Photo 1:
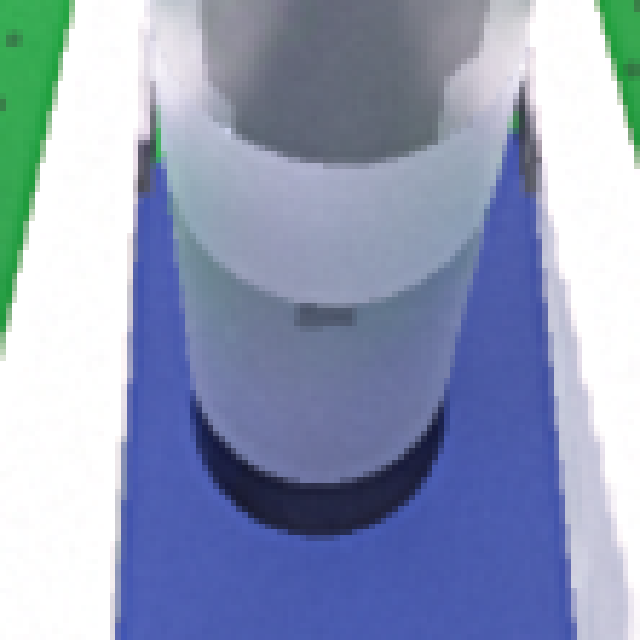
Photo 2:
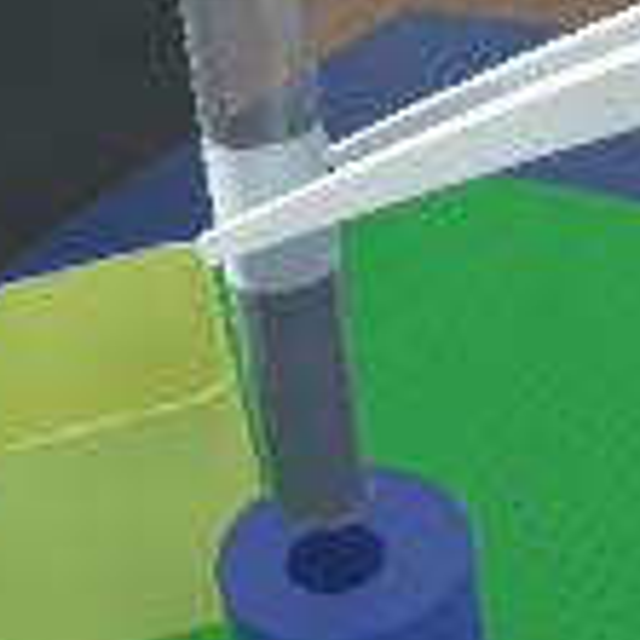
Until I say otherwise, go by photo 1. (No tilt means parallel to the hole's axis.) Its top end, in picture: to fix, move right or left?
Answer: left
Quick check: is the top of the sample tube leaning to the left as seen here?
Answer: No.
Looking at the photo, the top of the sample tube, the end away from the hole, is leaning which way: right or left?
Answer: right
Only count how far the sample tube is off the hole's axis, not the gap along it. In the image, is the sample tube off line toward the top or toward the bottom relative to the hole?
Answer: Toward the top
